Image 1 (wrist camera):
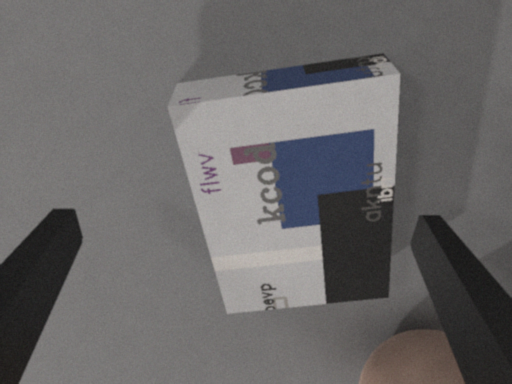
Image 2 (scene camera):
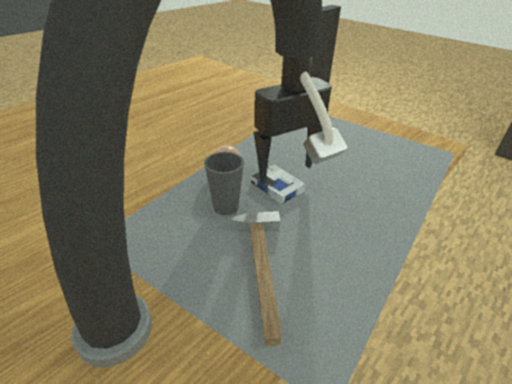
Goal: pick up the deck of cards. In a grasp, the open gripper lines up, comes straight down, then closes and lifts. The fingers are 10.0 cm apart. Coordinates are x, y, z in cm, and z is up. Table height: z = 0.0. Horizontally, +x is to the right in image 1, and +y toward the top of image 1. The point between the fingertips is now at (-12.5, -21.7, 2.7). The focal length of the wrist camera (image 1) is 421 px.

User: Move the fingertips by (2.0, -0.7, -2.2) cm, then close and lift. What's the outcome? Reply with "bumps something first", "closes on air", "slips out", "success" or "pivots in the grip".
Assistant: success

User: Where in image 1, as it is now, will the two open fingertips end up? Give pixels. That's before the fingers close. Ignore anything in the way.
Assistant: (161, 199) and (446, 204)

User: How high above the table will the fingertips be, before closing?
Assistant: 0.5 cm

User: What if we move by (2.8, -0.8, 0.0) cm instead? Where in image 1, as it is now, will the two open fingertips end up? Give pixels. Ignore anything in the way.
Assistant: (177, 243) and (498, 249)

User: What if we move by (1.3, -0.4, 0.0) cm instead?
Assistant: (125, 234) and (453, 239)

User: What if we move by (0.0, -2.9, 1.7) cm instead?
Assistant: (82, 333) and (411, 338)

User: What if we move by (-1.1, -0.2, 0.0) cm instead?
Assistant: (44, 228) and (377, 234)

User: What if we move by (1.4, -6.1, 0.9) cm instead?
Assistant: (150, 370) and (425, 373)

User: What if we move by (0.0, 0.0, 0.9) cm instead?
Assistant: (67, 244) and (424, 250)
